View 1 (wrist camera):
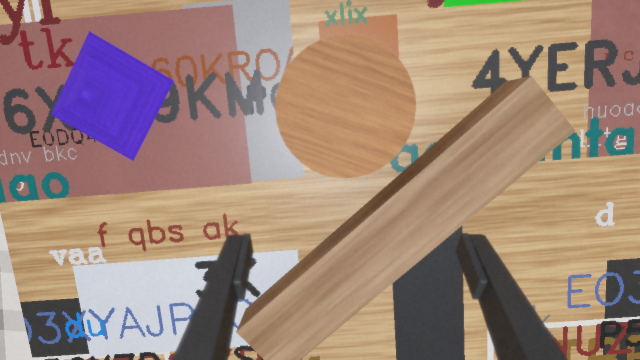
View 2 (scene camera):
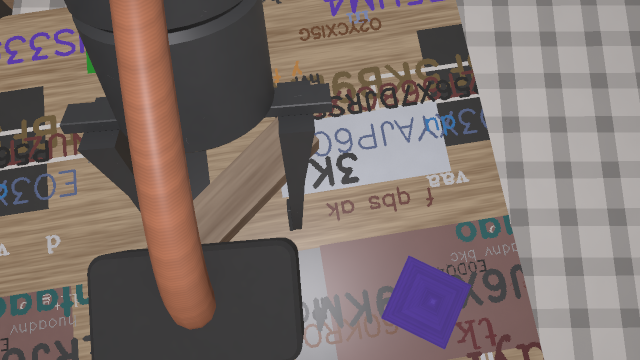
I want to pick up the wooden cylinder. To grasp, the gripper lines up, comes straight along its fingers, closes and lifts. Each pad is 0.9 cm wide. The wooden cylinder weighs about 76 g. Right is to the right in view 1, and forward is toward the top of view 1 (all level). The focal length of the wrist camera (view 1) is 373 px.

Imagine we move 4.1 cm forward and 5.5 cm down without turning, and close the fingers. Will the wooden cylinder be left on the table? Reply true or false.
false
